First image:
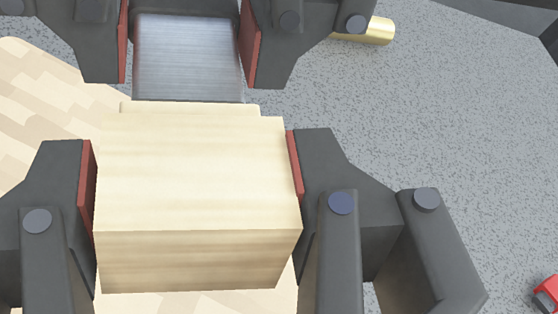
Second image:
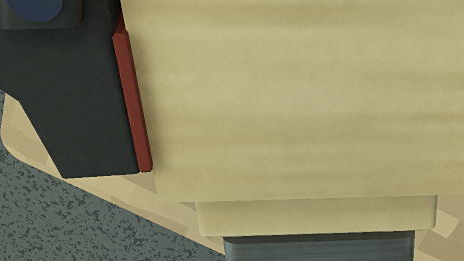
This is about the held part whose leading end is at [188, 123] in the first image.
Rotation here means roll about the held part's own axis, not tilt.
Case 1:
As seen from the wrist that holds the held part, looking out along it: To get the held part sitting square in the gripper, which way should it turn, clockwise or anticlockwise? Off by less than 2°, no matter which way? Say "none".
anticlockwise
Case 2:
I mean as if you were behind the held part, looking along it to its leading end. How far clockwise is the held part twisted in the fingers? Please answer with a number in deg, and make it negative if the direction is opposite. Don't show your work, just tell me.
6
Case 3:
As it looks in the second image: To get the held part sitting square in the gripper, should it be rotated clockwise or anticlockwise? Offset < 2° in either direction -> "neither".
anticlockwise
